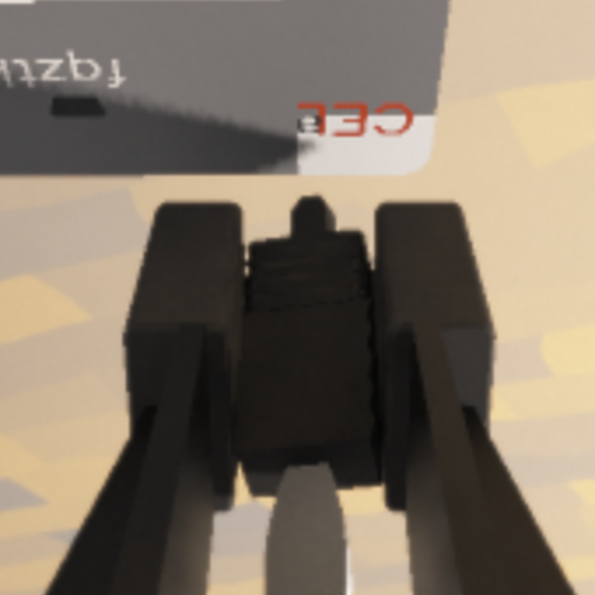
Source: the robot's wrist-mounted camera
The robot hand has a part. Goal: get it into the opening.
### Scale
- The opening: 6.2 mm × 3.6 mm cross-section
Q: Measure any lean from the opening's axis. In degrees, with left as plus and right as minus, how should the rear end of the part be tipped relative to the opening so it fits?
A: -2°

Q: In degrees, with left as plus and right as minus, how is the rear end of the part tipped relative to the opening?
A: +2°

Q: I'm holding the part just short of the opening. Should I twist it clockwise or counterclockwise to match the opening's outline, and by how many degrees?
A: Clockwise, 10 degrees.

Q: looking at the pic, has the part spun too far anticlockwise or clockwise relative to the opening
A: anticlockwise

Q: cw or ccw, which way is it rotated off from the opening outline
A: ccw

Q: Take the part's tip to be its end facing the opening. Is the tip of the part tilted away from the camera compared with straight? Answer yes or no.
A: yes

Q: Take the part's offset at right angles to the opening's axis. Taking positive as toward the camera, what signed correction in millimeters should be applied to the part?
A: +14.3 mm

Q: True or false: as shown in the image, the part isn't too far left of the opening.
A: True
